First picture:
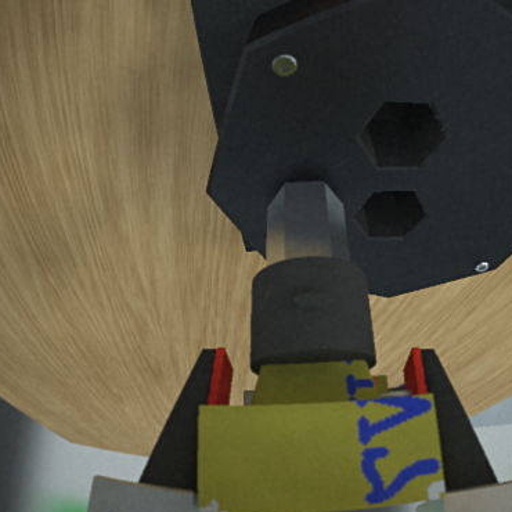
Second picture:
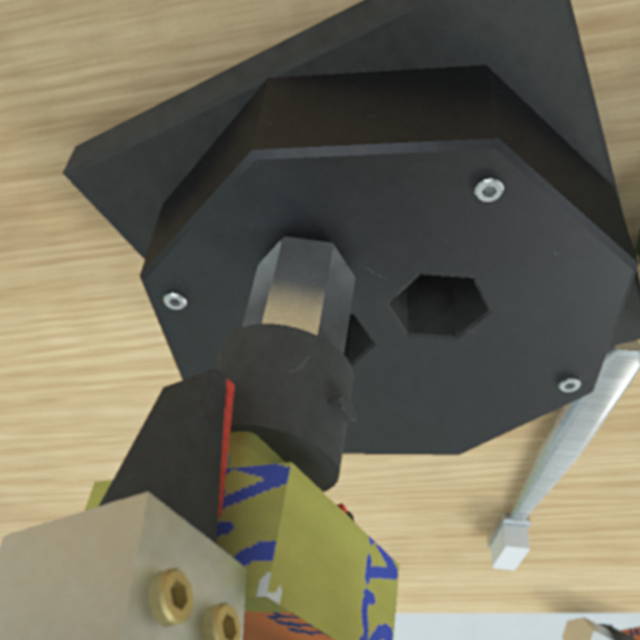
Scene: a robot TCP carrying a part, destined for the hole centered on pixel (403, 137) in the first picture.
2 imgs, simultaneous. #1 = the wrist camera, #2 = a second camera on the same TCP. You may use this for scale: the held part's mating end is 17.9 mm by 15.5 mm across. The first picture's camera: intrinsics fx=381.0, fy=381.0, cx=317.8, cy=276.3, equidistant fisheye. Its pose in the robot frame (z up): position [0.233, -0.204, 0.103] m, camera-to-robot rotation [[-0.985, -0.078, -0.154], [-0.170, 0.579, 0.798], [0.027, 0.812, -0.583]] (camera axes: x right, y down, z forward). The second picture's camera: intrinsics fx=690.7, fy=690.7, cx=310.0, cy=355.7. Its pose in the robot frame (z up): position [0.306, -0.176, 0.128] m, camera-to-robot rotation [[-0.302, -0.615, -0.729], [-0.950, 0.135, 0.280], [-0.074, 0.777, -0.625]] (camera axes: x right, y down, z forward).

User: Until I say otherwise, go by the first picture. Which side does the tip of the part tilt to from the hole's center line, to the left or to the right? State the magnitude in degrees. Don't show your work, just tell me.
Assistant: 1 degree left
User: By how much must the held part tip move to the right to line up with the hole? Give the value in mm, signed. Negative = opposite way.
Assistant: +24.1
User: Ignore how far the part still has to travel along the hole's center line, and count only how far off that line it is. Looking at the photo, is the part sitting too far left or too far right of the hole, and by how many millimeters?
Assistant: Too far left, 24.1 mm
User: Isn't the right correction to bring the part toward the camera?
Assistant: Yes
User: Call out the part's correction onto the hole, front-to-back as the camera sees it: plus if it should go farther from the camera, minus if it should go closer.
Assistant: -13.8 mm
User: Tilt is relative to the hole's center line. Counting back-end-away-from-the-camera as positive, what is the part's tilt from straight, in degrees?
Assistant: 6 degrees
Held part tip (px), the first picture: [305, 203]
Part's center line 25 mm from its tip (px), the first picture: [309, 297]
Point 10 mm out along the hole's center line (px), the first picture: [413, 166]
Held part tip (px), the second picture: [307, 268]
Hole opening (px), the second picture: [438, 308]
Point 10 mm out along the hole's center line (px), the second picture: [441, 348]
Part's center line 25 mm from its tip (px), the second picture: [283, 382]
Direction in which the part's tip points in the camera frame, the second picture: [0.15, -0.81, 0.56]
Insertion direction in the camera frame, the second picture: [0.07, -0.78, 0.62]
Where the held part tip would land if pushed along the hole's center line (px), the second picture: [308, 261]
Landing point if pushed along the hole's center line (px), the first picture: [305, 198]
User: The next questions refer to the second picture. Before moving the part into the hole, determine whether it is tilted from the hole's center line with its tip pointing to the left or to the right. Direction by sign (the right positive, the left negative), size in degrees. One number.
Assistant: +5
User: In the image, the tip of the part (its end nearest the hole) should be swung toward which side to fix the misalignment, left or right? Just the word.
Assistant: left
